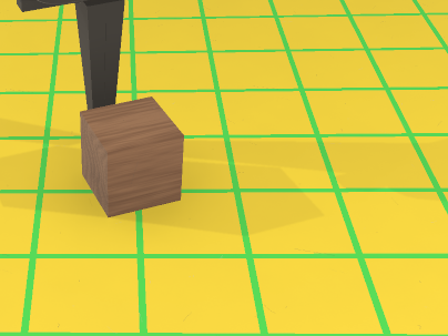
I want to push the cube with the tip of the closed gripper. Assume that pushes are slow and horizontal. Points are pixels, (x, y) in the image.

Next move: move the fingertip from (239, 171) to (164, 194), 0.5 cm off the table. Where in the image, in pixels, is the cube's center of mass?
(130, 155)

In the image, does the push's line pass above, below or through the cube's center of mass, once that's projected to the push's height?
Below it

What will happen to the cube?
It slides, and turns clockwise by about 20° (seen from above).
